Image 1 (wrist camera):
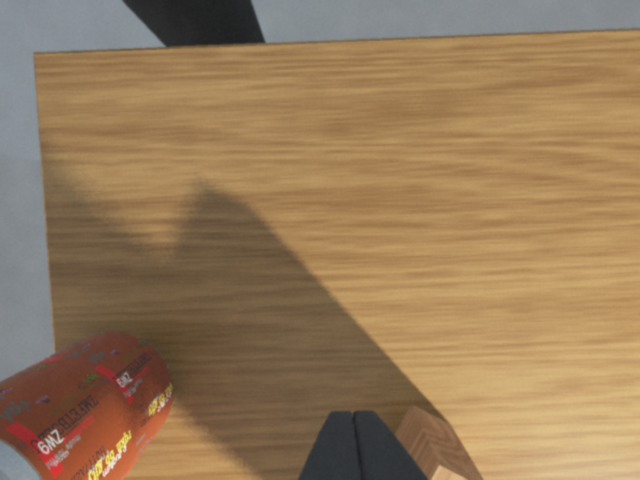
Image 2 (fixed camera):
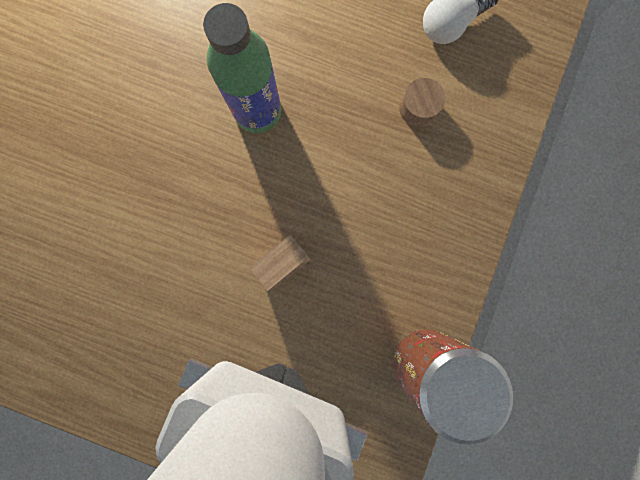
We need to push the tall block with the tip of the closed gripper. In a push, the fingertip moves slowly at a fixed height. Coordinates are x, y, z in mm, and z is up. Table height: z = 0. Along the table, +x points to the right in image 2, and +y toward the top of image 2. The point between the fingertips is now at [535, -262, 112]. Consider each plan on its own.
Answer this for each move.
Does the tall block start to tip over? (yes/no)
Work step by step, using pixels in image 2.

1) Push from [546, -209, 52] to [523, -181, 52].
Center of mass: [282, 263]
Path: [305, 293] to [278, 260]
The push is 52 mm up, and the edge of the base is 12 mm past the center of mass.
Tipping takes table friction over about 0.2, and most tables have more.
Answer: yes

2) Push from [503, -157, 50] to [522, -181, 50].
Center of mass: [282, 263]
Path: [255, 233] to [278, 260]
The push is 50 mm up, and the edge of the base is 12 mm past the center of mass.
Tipping takes table friction over about 0.2, and most tables have more.
Answer: yes
